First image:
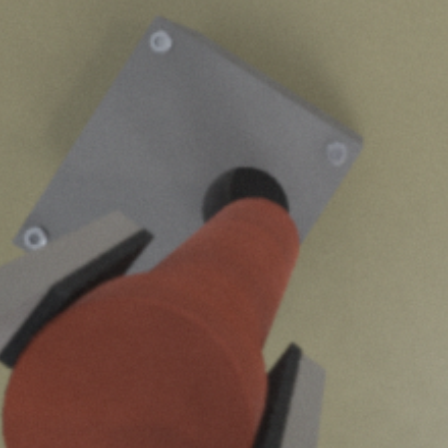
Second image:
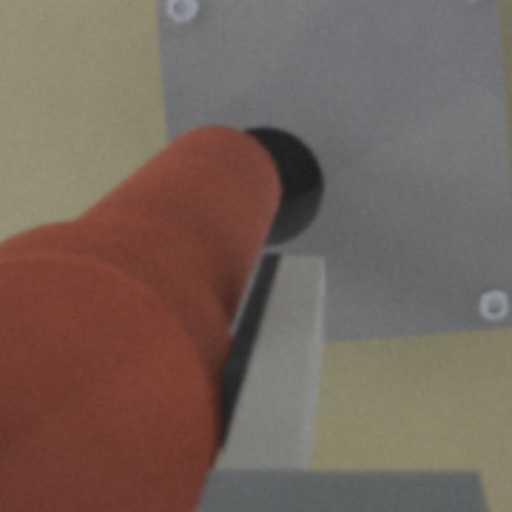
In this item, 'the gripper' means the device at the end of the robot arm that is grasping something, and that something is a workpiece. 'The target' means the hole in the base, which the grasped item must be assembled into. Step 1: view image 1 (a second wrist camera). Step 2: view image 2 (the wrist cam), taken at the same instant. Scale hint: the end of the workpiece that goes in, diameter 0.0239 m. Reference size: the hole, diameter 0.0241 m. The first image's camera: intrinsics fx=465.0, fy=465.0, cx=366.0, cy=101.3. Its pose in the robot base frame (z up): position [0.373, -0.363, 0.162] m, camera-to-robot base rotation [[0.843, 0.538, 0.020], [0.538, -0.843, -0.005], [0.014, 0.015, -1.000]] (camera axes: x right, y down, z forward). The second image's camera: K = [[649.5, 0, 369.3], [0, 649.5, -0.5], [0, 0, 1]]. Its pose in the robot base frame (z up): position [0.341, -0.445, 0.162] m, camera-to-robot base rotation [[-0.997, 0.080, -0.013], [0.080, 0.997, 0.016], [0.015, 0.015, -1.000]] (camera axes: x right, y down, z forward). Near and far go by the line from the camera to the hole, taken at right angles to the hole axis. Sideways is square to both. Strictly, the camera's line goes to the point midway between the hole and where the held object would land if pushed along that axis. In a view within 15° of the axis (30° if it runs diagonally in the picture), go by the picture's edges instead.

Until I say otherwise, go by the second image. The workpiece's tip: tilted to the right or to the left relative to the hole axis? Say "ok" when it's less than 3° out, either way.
ok
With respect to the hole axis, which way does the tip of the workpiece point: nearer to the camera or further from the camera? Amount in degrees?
0.0°
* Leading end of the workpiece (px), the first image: (253, 244)
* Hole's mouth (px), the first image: (245, 209)
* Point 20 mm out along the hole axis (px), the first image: (224, 231)
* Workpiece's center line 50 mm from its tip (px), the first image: (176, 352)
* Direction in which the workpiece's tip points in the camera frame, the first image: [-0.01, -0.02, 1.00]
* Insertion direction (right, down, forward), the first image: [-0.01, -0.02, 1.00]
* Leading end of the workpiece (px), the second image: (214, 190)
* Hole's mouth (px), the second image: (263, 186)
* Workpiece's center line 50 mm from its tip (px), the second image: (110, 334)
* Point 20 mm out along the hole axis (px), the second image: (245, 222)
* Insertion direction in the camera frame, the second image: [-0.01, -0.02, 1.00]
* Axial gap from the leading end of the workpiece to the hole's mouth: 10 mm
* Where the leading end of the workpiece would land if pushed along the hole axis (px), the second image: (226, 174)
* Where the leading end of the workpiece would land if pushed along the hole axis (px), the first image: (261, 232)
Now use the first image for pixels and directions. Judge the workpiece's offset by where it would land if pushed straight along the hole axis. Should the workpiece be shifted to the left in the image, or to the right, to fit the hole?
It should be shifted to the left.
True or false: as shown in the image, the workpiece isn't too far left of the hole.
True
